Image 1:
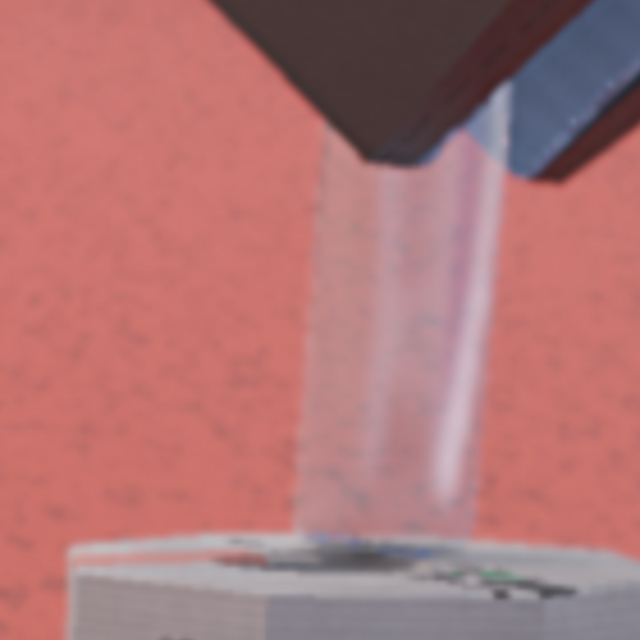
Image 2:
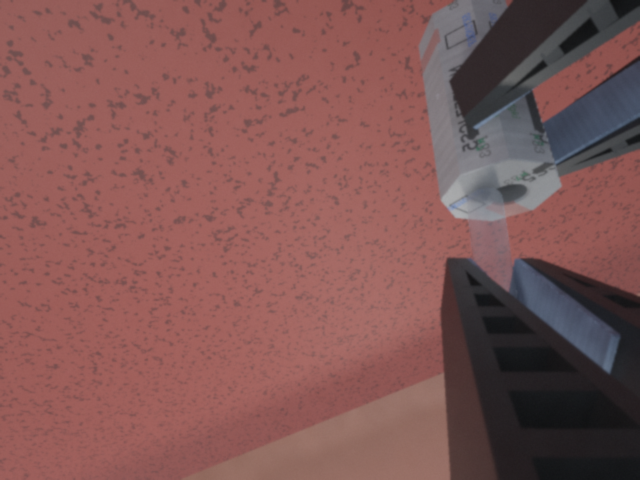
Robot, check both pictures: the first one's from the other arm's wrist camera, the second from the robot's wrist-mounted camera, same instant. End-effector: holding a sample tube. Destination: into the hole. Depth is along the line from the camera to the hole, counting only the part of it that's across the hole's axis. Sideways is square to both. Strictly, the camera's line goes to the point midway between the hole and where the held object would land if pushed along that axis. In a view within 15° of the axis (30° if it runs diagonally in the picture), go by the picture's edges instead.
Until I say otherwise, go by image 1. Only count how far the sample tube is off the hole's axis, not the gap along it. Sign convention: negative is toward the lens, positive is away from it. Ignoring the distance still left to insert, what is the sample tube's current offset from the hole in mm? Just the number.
5.9
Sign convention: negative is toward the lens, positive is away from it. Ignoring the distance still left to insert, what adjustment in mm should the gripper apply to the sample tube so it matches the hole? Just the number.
-5.9
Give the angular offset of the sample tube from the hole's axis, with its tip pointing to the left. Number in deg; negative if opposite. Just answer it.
1.2
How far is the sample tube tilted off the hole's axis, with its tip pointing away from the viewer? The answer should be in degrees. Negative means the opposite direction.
-3.2
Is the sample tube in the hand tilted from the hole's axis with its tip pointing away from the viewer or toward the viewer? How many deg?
Toward, 3.2°
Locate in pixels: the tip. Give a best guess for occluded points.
(380,545)
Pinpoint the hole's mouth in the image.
(317,562)
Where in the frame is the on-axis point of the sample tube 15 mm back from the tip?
(403,261)
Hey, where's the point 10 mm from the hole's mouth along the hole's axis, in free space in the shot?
(328,366)
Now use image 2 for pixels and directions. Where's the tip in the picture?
(483,196)
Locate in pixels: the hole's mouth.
(508,195)
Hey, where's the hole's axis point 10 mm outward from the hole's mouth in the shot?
(516,228)
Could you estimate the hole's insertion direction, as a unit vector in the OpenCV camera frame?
[0.00, -0.90, 0.44]
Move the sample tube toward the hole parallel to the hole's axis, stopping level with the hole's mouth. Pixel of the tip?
(483,194)
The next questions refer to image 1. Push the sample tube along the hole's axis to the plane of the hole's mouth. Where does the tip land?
(379,553)
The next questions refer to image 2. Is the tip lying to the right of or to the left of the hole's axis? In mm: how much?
Left, 5.9 mm
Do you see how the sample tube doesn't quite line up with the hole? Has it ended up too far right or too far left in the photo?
It's ended up too far left.
